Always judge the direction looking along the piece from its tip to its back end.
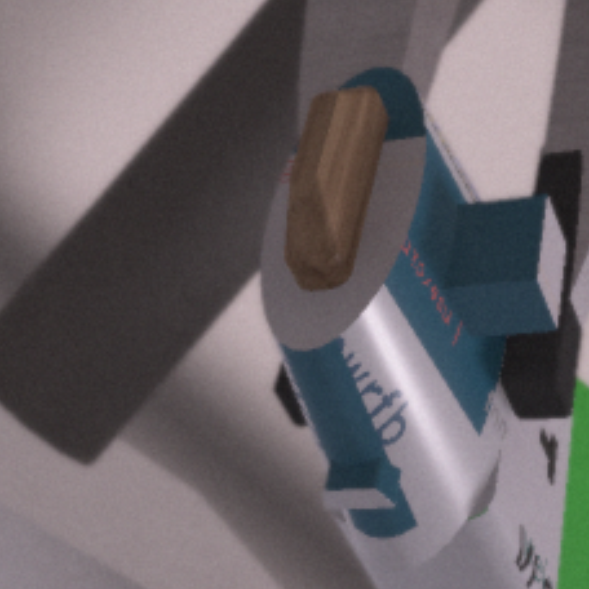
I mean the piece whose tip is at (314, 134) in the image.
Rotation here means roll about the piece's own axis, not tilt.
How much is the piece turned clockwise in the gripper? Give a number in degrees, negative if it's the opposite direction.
-2
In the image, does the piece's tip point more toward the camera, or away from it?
toward
